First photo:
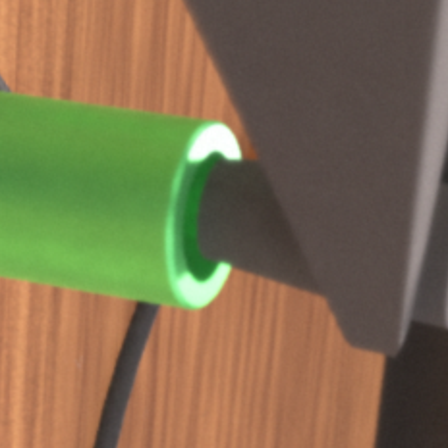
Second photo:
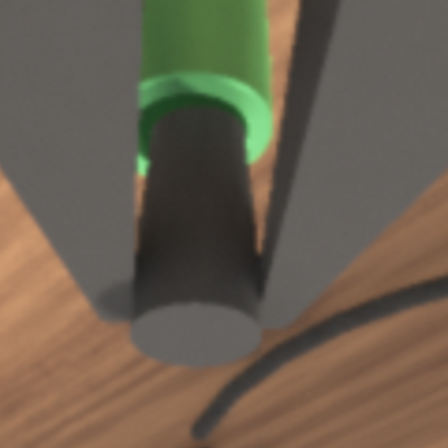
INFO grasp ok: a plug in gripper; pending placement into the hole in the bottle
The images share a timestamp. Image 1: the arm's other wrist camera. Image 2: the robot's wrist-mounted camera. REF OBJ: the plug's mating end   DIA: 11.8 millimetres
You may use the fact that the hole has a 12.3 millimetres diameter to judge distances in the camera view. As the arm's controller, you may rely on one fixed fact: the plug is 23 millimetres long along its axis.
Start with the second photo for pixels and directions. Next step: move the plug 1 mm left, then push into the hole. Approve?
No. Tilt the plug's back end 2.6° towards the camera, pivoting on its tip. Then make that move, and slide it straight in.
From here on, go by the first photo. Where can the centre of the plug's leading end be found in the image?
(217, 208)
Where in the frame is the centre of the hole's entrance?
(209, 217)
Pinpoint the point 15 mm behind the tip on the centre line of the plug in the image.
(373, 241)
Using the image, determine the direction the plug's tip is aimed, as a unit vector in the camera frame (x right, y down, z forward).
[-0.96, -0.22, 0.17]
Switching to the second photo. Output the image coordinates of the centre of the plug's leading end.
(198, 135)
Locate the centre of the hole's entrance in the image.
(188, 133)
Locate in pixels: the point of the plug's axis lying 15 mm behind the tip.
(196, 260)
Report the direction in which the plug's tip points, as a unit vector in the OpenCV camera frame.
[0.05, -0.90, 0.43]
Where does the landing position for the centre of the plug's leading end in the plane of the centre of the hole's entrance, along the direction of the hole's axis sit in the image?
(198, 132)
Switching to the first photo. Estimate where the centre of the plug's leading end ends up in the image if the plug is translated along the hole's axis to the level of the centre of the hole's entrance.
(213, 207)
